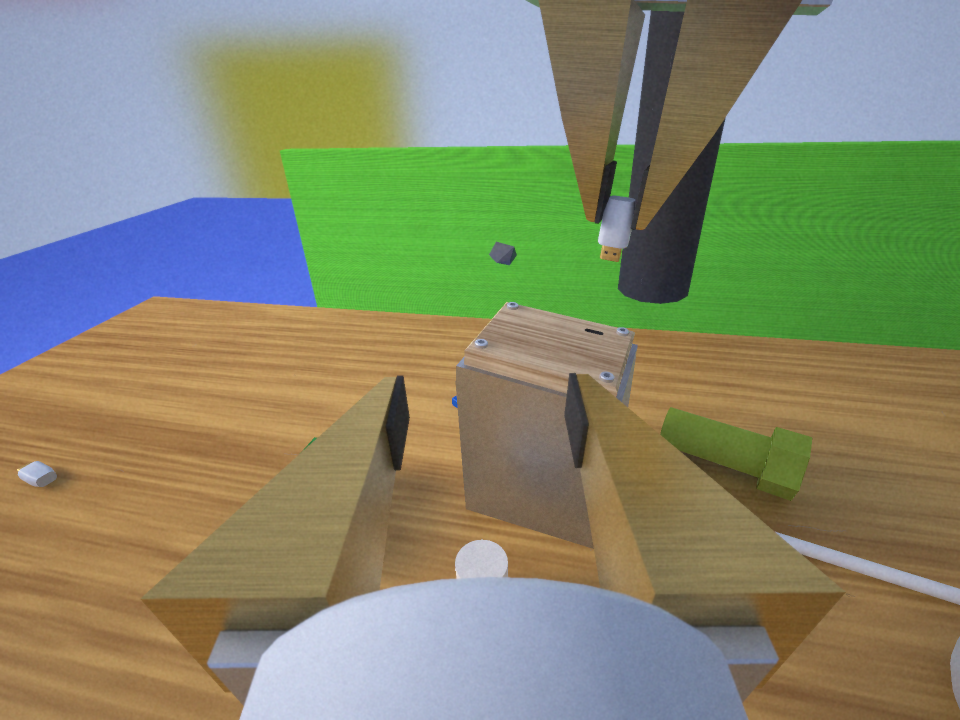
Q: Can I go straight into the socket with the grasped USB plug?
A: Yes. It's lined up and straight, so push it straight in.

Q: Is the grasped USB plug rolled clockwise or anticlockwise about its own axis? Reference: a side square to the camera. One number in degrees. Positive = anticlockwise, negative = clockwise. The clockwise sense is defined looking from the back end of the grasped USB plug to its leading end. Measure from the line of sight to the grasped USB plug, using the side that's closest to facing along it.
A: -6
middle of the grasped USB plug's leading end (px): (609, 259)
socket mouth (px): (594, 331)
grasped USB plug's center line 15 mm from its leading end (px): (616, 225)
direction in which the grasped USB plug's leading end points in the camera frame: [-0.05, 0.83, 0.55]
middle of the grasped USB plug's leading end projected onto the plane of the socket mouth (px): (594, 331)
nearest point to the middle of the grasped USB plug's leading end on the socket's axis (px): (609, 259)
